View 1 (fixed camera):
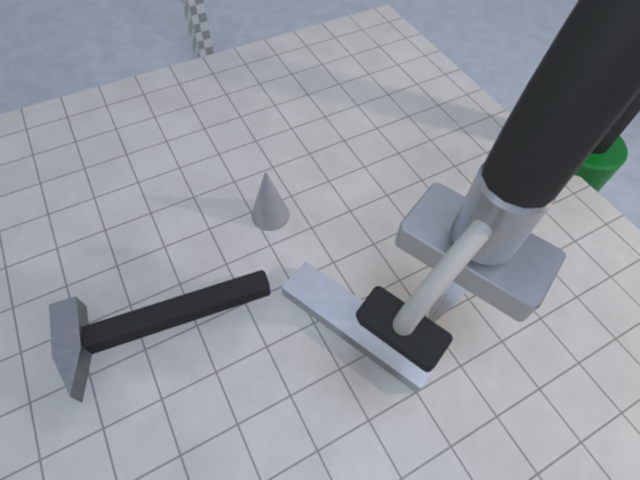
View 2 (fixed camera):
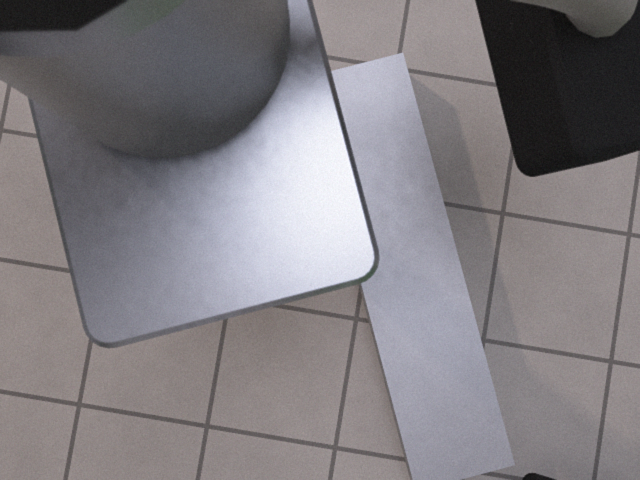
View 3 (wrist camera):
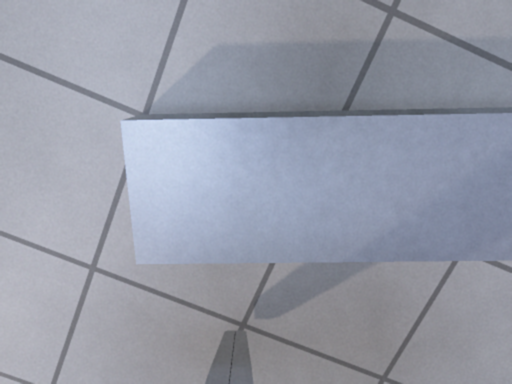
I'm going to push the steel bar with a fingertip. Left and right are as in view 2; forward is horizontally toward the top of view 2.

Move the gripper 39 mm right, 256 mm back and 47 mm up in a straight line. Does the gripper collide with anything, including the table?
No
